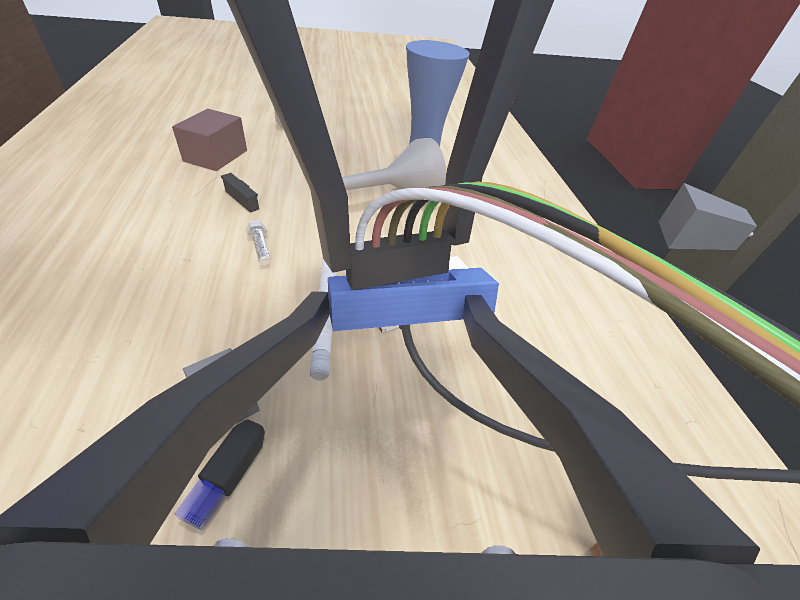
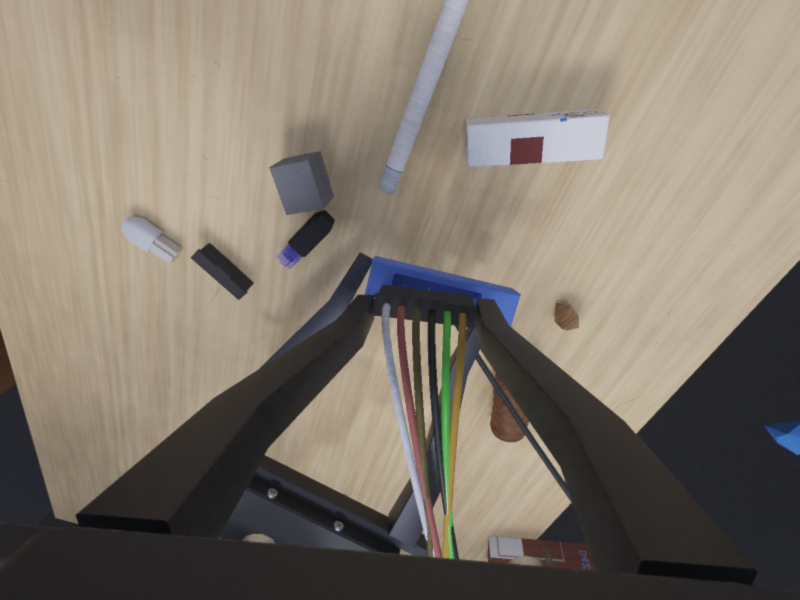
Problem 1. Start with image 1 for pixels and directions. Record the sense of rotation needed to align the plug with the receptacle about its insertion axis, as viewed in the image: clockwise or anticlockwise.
clockwise

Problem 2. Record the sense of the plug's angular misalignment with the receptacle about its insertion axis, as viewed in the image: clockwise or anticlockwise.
anticlockwise

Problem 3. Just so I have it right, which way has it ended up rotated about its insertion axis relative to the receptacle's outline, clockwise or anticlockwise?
Anticlockwise

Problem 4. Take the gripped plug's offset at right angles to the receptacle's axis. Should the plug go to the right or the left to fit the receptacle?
It should go to the right.

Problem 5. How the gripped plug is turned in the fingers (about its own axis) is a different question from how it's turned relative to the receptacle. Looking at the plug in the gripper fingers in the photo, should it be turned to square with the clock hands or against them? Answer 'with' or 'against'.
against

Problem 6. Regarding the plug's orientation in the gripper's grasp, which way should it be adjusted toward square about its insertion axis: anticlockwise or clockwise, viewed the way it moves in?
Anticlockwise

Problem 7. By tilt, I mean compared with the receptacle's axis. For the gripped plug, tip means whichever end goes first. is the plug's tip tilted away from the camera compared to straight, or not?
yes

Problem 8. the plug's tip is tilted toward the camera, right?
no

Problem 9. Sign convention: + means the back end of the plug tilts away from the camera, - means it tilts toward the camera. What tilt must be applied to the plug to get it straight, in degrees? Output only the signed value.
+10

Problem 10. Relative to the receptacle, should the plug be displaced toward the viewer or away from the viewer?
Away from the viewer

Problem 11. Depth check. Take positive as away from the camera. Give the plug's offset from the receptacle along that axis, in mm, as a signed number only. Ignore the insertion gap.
-4

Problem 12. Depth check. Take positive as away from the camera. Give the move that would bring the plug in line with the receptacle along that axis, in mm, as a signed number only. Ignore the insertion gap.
+4
